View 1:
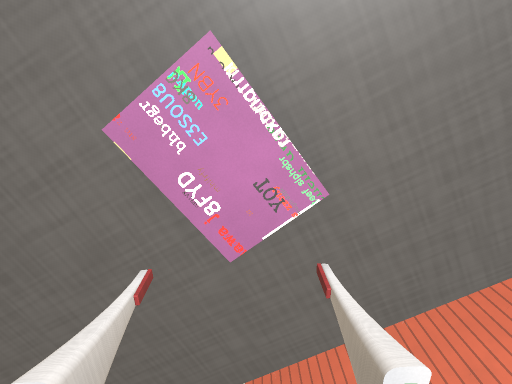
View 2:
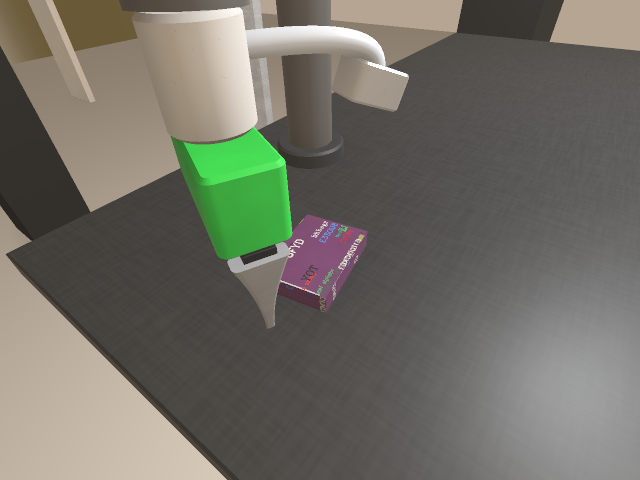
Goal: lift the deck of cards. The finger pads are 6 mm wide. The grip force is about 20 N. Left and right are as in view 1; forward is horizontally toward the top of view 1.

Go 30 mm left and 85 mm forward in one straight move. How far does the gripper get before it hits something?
About 36 mm
